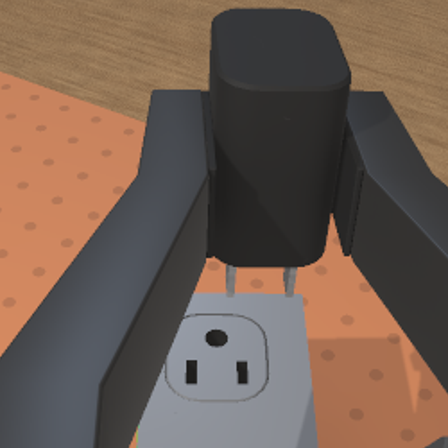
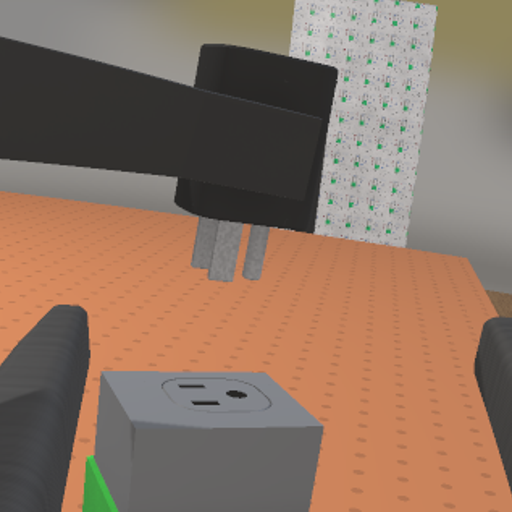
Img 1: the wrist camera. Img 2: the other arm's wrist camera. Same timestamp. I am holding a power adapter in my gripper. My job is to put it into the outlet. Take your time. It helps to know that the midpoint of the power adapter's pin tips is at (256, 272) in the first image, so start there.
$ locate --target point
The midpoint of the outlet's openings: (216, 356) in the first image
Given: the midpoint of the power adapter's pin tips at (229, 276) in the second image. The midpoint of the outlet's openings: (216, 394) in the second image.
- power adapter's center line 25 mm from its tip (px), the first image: (266, 181)
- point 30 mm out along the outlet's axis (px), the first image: (222, 275)
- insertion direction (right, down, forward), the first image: [0.00, 0.79, 0.61]
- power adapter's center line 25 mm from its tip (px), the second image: (247, 179)
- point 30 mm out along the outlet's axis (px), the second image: (229, 287)
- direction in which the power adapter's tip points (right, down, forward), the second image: [-0.17, 0.96, 0.24]
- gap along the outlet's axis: 34.5 mm
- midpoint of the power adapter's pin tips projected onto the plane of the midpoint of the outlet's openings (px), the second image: (213, 404)
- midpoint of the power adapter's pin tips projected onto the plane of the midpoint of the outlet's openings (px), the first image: (246, 366)

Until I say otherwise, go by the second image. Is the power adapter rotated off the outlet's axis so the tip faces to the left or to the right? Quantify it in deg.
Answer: 4° left

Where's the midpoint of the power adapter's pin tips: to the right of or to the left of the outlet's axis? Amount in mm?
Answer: 0.3 mm left

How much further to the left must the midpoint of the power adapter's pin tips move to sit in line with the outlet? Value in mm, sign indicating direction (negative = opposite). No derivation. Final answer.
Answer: -0.3

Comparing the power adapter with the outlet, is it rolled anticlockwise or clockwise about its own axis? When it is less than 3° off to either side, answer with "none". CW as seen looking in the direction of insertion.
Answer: none

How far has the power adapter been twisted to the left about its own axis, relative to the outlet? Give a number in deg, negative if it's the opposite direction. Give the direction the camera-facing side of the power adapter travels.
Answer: -2

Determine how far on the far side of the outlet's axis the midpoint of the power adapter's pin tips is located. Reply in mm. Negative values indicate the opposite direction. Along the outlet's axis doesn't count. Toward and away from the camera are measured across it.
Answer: -8.0

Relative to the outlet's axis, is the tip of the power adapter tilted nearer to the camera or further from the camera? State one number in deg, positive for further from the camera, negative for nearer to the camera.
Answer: -1
